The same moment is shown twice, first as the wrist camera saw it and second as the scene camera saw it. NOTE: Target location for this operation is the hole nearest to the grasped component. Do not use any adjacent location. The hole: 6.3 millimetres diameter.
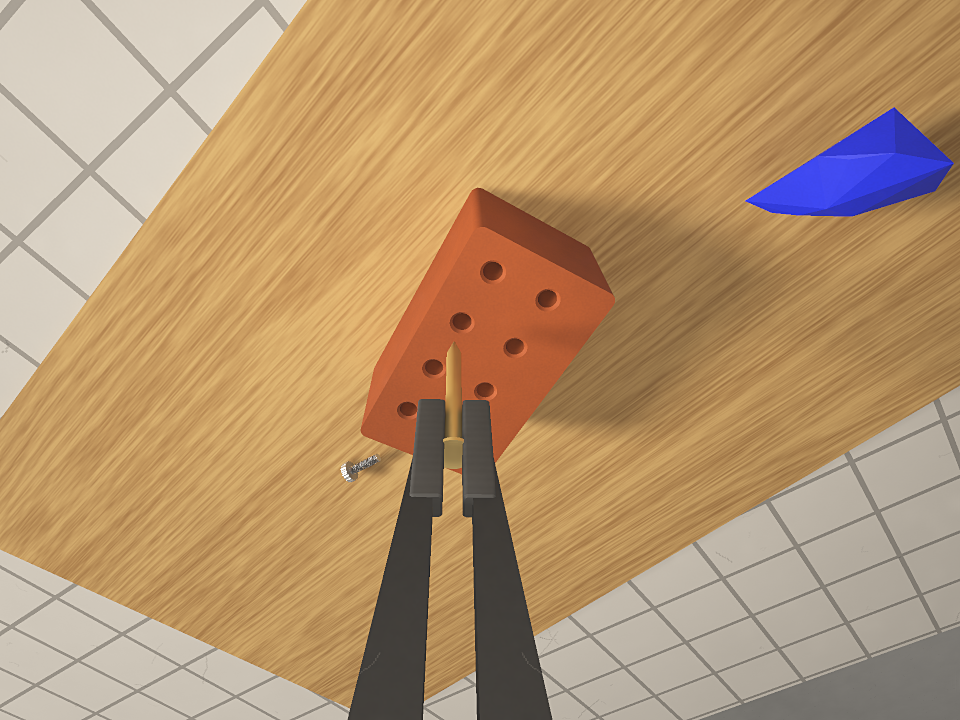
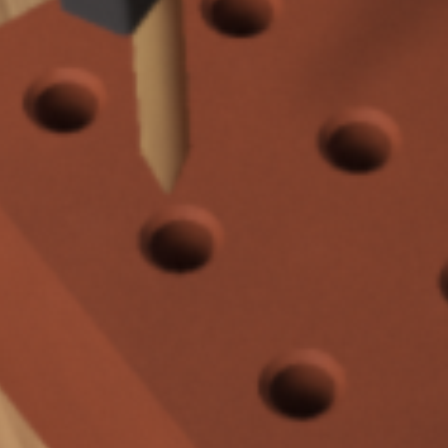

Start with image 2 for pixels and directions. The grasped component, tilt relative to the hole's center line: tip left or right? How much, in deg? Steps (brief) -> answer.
Tip at (168, 191)
20 mm back along its center line: (160, 52)
If it were straight, that would be at (151, 49)
The difference has a component of 8.2 px right
At about 11.54 px/mm, that's 8.2 / 11.54 = 0.7 mm
Its back end leans asin(0.7 / 20) = 2° that way, so its tip points left
Answer: left, 2 degrees
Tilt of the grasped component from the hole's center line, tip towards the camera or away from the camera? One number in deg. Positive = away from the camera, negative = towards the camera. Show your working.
Tip at (168, 191)
20 mm back along its center line: (160, 52)
If it were straight, that would be at (151, 49)
The difference has a component of 4.1 px towards the camera
At about 8.96 px/mm, that's 4.1 / 8.96 = 0.5 mm
Its back end leans asin(0.5 / 20) = 1° that way, so its tip points away from the camera
Answer: +1
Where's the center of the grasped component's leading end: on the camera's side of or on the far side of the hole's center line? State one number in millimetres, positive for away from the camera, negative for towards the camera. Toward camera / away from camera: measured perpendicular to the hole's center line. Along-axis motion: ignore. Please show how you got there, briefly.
Image 2: tip at (168, 191), hole at (181, 239)
Image 1: tip at (454, 342), hole at (462, 322)
Let g be the gap along the axis, d the offset away from image 2's camera, and s the offset to the right in image 2
s ≈ -0.6 mm
In image 2 it looks 4.5 mm out along the axis: 0.61 g + 0.8 d = 4.5
In image 1 it looks 6.1 mm out along the axis: 0.48 g - 0.48 d + 0.73 s = 6.1
Solving: g = 10.9 mm, d = -2.7 mm
Answer: -2.7
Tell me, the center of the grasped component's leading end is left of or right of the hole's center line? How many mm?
left, 0.6 mm
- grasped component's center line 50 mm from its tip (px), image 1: (453, 453)
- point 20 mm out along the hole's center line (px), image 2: (164, 104)
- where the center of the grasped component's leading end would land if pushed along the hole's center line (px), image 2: (177, 263)
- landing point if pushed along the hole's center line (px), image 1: (454, 325)
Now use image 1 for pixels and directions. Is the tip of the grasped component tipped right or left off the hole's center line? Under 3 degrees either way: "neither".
neither
